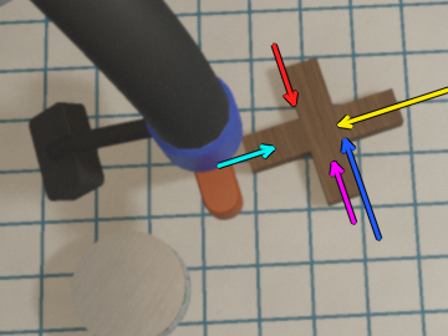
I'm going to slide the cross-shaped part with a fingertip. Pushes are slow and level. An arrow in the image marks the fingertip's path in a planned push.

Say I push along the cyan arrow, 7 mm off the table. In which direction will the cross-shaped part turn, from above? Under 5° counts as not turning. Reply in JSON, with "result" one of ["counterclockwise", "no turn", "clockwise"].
{"result": "no turn"}
